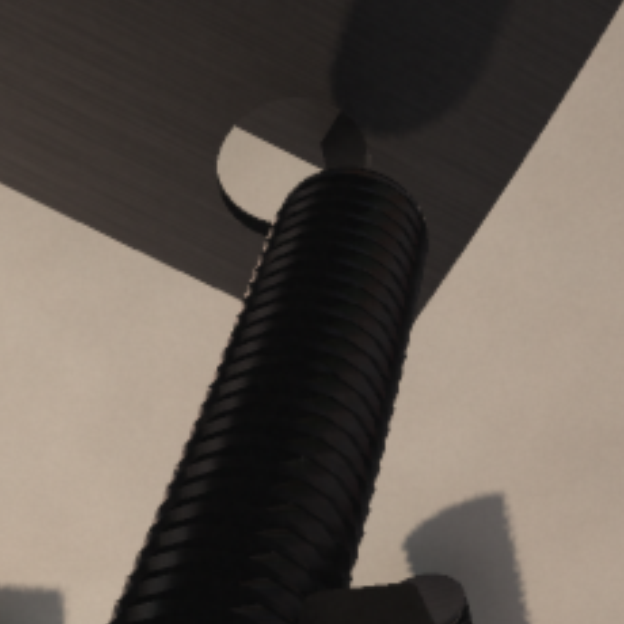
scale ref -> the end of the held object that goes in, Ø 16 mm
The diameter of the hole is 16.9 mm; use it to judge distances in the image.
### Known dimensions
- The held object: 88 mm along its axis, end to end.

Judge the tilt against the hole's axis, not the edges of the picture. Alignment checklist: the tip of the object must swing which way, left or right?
left
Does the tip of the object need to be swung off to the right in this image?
No.
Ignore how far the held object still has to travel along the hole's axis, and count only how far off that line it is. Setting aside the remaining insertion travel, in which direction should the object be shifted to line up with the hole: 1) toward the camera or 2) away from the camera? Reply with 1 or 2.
1
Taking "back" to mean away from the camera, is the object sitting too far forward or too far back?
too far back
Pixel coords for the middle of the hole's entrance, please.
(293, 170)
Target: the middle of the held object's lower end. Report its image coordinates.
(352, 231)
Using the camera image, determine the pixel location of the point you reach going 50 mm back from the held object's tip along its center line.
(239, 585)
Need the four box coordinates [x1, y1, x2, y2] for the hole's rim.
[217, 98, 370, 239]
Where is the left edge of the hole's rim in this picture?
(218, 188)
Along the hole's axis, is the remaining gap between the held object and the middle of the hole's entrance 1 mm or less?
No
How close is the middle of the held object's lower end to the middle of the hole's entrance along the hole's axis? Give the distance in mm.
14.1 mm
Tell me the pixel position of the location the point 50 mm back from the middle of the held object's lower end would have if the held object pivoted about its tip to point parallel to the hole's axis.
(423, 548)
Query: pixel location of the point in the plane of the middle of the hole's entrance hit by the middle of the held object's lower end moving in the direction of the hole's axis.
(337, 173)
